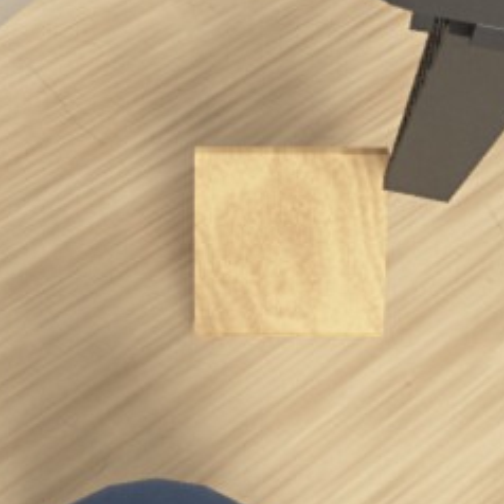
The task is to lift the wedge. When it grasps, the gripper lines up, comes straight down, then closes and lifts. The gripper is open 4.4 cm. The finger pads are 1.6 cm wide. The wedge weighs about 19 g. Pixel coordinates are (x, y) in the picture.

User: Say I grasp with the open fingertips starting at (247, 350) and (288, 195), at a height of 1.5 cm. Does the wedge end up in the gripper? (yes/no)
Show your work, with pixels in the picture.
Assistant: Way in: a finger hits the wedge at (263, 154).
Answer: no
